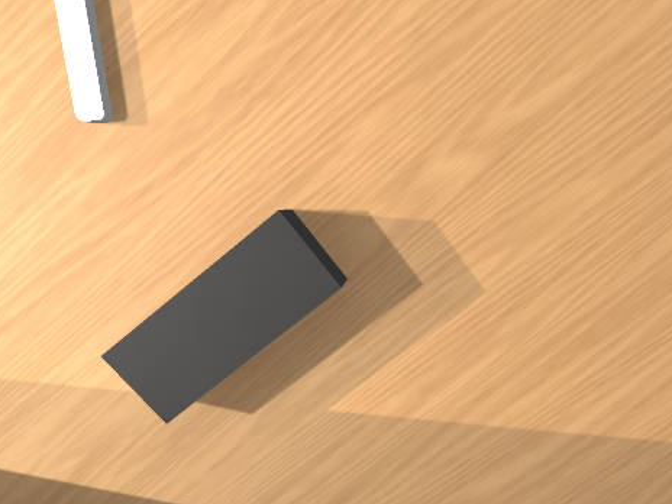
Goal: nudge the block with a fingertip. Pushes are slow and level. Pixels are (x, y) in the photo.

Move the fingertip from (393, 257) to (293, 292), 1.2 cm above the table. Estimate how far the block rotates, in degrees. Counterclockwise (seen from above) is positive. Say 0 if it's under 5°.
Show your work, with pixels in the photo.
In the photo, it goes mostly left.
The center of mass is at (230, 315).
The push's line passes through the center of mass.
Pushing left, through the center of mass, slides it with almost no turn.
Answer: 0
